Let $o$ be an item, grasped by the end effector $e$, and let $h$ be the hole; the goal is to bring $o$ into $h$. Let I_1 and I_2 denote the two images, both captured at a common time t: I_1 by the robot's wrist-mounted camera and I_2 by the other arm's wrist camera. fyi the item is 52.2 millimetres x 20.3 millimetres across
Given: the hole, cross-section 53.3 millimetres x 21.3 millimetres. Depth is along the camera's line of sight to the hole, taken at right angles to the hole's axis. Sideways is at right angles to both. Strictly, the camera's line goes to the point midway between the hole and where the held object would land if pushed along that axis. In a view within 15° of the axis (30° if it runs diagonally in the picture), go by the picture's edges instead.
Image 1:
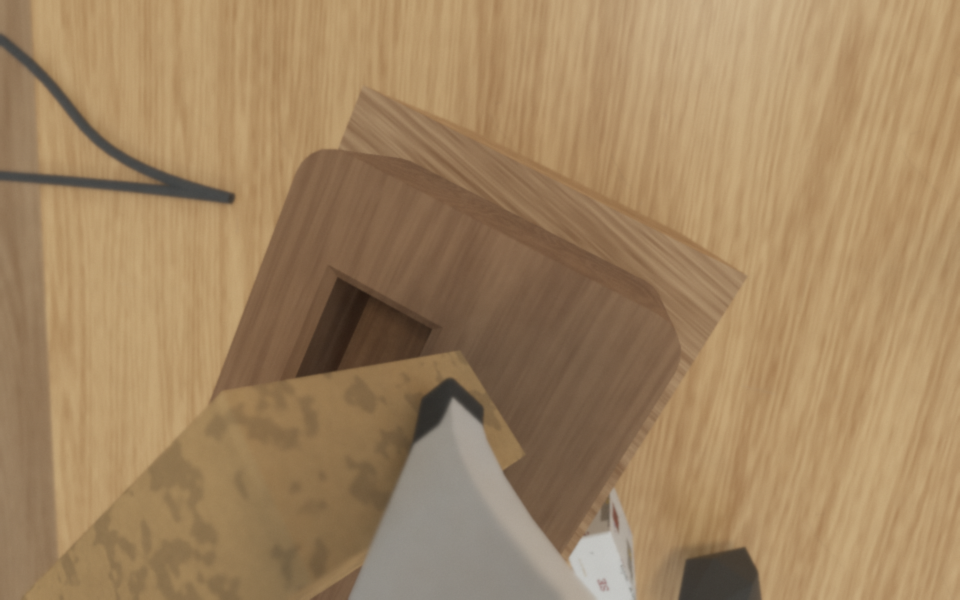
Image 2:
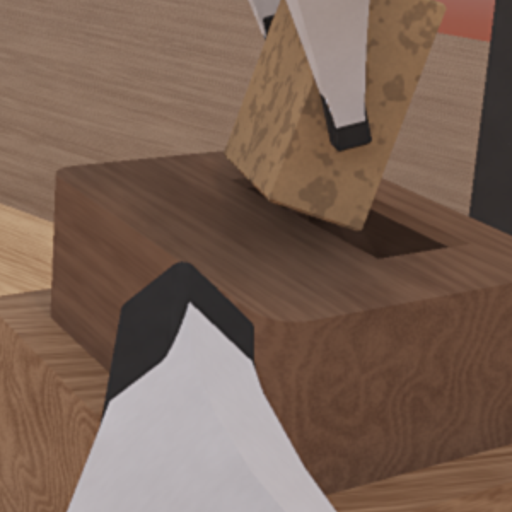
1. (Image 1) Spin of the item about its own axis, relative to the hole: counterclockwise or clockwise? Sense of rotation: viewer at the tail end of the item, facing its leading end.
clockwise
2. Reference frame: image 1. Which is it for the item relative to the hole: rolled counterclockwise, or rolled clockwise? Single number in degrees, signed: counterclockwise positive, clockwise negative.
-23
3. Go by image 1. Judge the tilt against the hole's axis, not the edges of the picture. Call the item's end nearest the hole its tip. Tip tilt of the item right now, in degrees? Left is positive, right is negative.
-18°
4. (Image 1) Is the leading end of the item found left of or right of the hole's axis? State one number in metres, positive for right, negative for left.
0.016
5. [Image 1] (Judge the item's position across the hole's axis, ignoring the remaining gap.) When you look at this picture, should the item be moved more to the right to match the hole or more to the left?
left
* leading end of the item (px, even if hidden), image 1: (393, 475)
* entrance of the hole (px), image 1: (329, 419)
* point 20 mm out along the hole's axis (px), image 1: (273, 464)
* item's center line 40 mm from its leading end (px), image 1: (200, 562)
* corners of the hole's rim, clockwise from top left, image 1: (332, 278), (429, 331), (325, 546), (242, 494)
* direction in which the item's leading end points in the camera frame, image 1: [0.50, 0.00, 0.87]
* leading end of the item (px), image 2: (285, 190)
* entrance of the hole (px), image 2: (343, 209)
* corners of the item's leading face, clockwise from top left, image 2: (225, 156), (297, 181), (356, 231), (270, 201)
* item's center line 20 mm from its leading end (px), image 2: (317, 106)
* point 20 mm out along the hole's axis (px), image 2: (351, 125)
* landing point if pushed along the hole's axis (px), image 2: (283, 219)
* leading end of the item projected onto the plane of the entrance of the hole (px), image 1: (405, 459)
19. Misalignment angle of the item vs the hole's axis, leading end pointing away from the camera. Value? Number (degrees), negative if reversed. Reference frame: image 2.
-11
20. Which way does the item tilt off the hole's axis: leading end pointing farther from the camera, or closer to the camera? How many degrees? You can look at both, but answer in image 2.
closer, 11 deg
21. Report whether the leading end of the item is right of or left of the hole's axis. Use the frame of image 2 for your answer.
left
